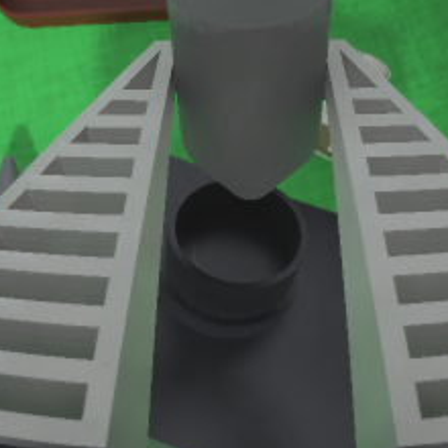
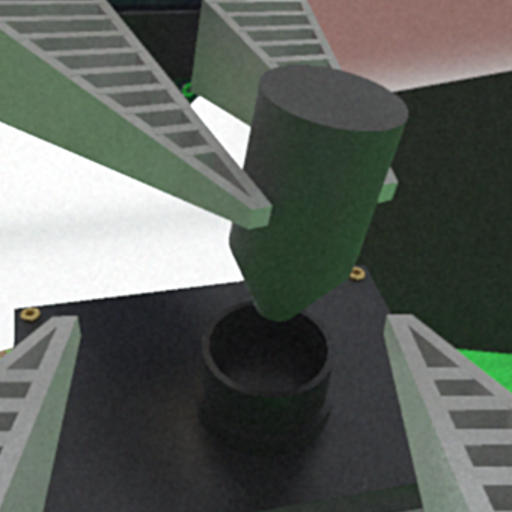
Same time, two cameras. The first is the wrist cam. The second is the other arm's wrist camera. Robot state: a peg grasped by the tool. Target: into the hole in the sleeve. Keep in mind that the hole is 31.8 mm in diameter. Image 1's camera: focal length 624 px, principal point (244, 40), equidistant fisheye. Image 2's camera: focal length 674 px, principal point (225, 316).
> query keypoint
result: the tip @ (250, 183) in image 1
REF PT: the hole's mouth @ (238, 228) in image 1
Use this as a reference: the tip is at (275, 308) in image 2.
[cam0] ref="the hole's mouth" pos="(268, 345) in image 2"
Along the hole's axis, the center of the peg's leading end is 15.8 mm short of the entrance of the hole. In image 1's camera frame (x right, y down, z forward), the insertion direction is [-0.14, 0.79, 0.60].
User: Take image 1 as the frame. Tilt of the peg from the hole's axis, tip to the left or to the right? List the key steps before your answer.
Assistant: Tip at (250, 183)
50 mm back along its center line: (249, 3)
If it were straight, that would be at (291, 7)
The difference has a component of 41.6 px to the left
At about 5.53 px/mm, that's 41.6 / 5.53 = 7.5 mm
Its back end leans asin(7.5 / 50) = 9° that way, so its tip points to the right
Final answer: right
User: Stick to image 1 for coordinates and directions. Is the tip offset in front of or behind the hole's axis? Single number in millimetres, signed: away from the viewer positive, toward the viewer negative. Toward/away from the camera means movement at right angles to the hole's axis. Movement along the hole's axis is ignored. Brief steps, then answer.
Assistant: Image 1: tip at (250, 183), hole at (238, 228)
Image 2: tip at (275, 308), hole at (268, 345)
Let g be the gap along the axis, d the offset away from image 1's camera, and s the offset to the right in image 1
s ≈ 0.2 mm
In image 1 it looks 10.9 mm out along the axis: 0.59 g + 0.81 d = 10.9
In image 2 it looks 9.3 mm out along the axis: 0.68 g - 0.65 d - 0.33 s = 9.3
Solving: g = 15.7 mm, d = 2.0 mm
Final answer: +2.0
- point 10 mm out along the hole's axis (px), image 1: (244, 204)
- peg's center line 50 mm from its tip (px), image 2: (327, 119)
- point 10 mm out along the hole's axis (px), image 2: (271, 318)
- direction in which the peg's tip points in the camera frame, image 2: [-0.16, 0.75, 0.65]
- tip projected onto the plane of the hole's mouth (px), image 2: (270, 350)
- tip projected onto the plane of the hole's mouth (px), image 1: (241, 222)
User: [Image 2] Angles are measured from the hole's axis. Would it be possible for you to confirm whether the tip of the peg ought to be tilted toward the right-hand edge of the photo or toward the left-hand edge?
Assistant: It ought to be tilted toward the right-hand edge.
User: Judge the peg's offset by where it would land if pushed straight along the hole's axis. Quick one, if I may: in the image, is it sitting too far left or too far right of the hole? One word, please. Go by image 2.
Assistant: right
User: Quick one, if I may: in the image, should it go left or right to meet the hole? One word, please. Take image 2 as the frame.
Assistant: left
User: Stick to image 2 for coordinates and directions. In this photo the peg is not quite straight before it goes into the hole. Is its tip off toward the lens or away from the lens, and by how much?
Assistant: Toward the lens, 5°
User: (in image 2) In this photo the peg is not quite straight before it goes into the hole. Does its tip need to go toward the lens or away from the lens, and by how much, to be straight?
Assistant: Away from the lens, 5°
